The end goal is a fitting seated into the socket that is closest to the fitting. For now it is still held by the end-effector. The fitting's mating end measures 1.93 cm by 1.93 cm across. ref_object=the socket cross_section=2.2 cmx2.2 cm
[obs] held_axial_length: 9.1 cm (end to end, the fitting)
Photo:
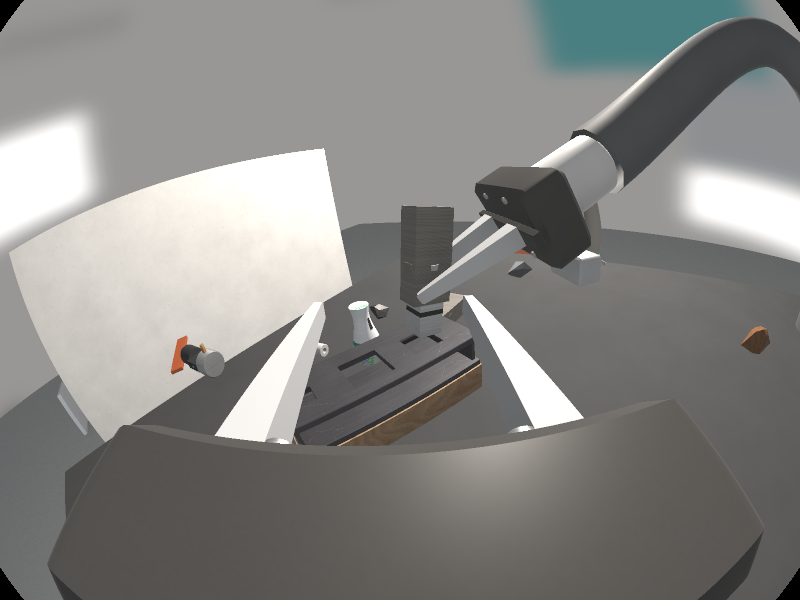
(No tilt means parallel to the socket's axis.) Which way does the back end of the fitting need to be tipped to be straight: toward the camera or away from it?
The back end needs to be tipped toward the camera.

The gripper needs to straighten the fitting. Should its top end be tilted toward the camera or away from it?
toward

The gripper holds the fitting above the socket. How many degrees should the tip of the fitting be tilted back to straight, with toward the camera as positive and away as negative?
-6°

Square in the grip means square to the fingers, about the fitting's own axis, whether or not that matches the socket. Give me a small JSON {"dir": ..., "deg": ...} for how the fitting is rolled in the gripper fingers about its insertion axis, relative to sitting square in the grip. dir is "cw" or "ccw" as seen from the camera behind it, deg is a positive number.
{"dir": "ccw", "deg": 24}

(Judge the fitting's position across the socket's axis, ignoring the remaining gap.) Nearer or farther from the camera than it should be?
farther

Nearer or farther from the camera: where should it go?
nearer

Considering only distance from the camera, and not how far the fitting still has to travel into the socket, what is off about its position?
It is too far from the camera

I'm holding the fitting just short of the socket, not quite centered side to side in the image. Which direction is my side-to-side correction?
Leftward.

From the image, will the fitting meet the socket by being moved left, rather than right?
Yes

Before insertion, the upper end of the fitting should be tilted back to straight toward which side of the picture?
Left

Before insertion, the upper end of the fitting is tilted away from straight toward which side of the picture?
Right

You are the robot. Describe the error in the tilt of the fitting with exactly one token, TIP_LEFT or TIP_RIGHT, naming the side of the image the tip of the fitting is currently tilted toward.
TIP_LEFT
